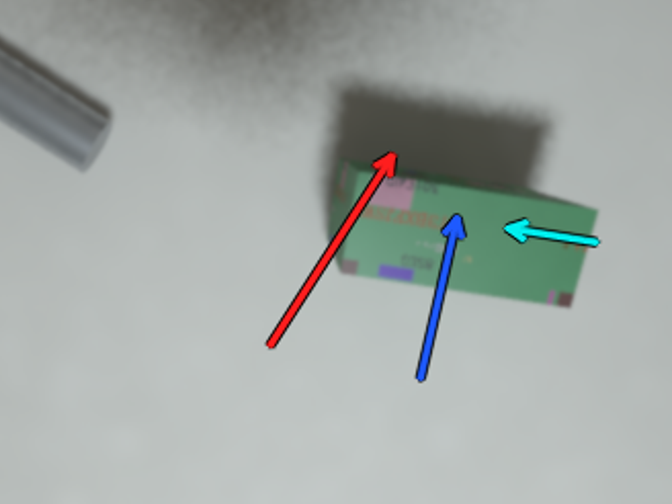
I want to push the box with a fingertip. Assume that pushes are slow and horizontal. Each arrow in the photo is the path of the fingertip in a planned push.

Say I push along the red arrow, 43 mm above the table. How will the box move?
It slides, and turns clockwise by about 55° (seen from above).
